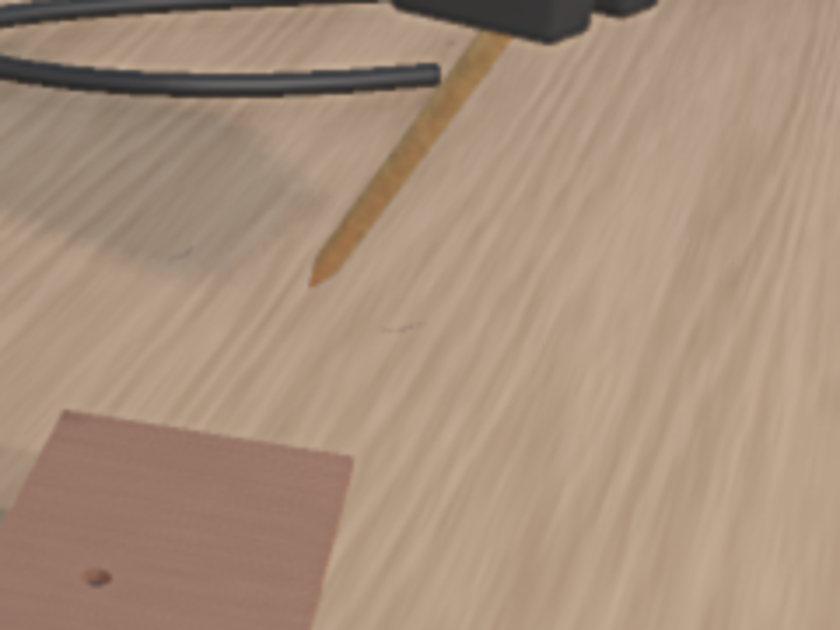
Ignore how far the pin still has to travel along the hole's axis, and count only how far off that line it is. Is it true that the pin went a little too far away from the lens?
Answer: Yes
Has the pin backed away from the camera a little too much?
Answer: Yes
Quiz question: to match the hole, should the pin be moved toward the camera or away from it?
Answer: Toward it
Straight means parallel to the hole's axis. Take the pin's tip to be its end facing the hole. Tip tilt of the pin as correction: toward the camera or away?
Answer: As correction, the tip should be tilted 28.6° toward the camera.
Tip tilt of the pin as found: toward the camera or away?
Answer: As found, the tip is tilted 28.6° away from the camera.
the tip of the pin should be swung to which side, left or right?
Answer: right
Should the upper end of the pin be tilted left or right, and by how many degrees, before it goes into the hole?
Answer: Left, 17.9 degrees
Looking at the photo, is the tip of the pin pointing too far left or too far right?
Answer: It's pointing too far left.
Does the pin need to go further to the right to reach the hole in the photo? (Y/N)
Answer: N
